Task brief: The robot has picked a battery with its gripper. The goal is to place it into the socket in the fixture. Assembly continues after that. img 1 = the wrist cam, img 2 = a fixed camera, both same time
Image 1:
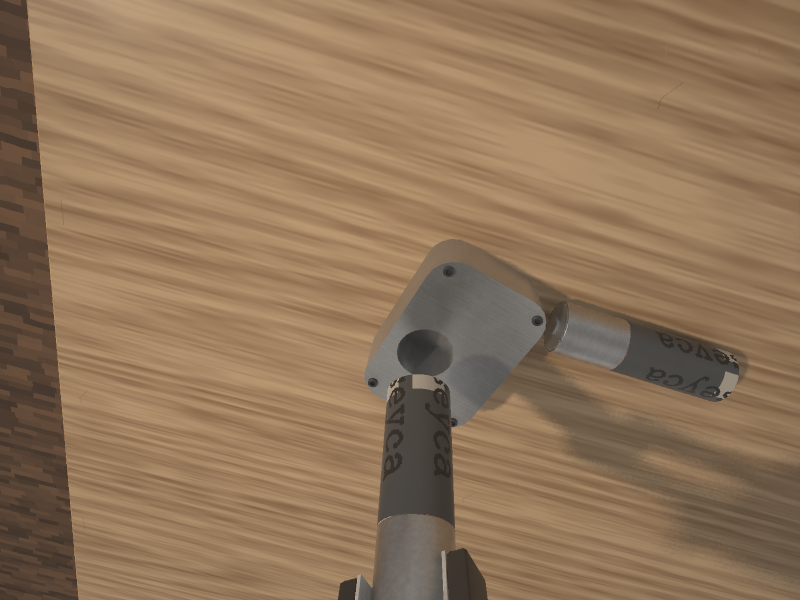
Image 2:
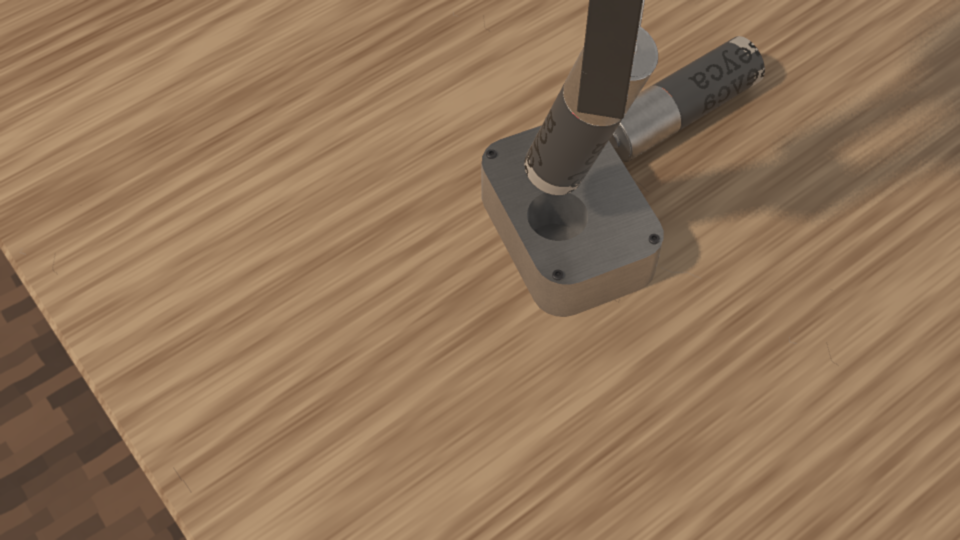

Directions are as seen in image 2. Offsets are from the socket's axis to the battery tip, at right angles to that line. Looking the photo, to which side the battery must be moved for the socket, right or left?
Right

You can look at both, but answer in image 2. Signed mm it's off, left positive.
2.7 mm

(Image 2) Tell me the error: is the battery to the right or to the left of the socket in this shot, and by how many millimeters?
To the left, 2.7 millimeters

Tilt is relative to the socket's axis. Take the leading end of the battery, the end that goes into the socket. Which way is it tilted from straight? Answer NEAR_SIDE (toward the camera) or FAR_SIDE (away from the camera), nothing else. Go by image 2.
FAR_SIDE

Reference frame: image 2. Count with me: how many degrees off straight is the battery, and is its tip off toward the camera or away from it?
6 degrees, away from the camera.

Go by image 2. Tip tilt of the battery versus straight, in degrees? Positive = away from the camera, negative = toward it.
+6°

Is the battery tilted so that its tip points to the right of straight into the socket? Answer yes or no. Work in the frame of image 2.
no
